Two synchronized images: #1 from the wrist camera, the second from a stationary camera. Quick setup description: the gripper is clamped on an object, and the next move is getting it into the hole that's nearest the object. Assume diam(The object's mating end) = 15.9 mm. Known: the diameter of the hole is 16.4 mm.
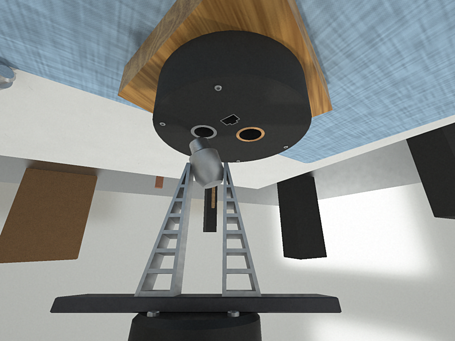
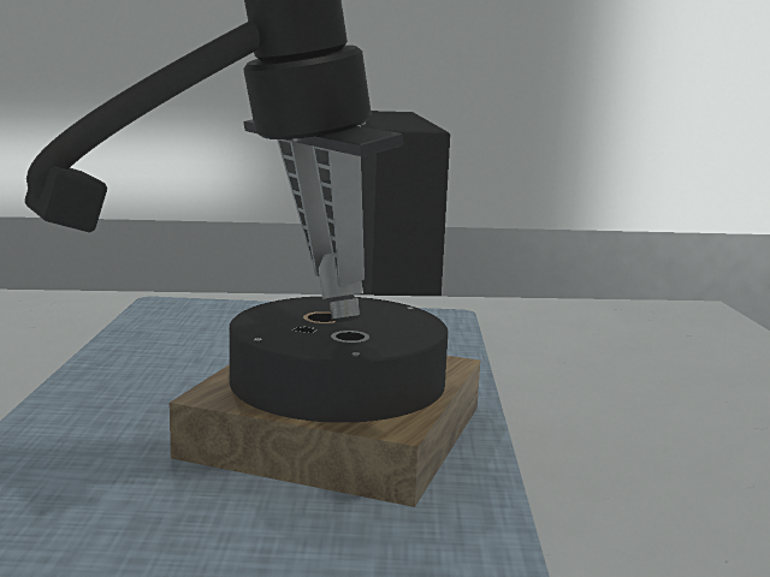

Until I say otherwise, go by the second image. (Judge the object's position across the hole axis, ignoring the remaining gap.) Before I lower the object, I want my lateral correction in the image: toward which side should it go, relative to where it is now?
The right.
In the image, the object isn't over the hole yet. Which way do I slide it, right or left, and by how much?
Right, 2.4 mm
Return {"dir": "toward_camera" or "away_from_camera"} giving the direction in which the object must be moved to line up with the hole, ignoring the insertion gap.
{"dir": "away_from_camera"}
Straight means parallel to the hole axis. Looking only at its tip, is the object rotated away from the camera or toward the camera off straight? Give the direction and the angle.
Toward the camera, 17°
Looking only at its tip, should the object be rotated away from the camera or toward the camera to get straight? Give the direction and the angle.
Away from the camera, 17°
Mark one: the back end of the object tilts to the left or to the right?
left
